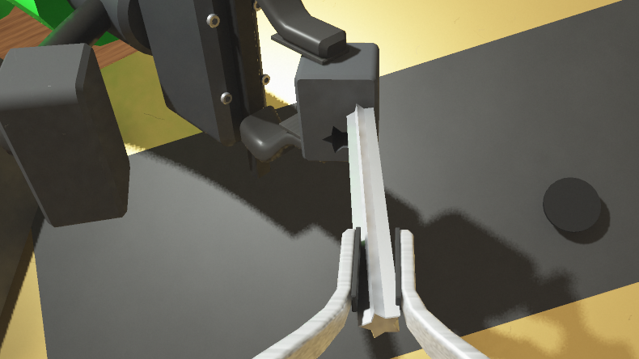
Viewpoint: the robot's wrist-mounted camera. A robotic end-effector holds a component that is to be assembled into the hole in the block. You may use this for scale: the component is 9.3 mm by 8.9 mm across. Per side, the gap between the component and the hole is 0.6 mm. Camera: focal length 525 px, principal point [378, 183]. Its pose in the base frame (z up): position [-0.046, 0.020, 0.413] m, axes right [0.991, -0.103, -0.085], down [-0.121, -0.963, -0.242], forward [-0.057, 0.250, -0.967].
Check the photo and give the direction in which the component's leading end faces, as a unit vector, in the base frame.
[-0.04, 0.81, -0.58]
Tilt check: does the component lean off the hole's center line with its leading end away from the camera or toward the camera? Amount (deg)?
Away, 1°
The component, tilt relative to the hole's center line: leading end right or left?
Left
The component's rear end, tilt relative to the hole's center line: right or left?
Right
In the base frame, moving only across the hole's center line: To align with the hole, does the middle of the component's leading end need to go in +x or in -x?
-x
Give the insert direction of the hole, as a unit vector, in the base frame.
[0.05, 0.81, -0.59]
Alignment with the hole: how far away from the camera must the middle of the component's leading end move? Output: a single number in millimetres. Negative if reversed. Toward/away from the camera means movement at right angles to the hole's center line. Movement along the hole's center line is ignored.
13
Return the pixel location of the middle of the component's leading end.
[361, 115]
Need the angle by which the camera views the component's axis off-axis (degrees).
32°
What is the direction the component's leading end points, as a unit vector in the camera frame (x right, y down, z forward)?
[-0.08, -0.64, 0.77]
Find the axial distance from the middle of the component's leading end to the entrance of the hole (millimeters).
2 mm
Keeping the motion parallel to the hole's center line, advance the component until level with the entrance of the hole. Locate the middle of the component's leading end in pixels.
[361, 111]
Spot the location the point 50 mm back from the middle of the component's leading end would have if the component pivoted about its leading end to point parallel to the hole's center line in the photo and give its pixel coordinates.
[352, 219]
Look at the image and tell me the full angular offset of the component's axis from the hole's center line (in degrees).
5°
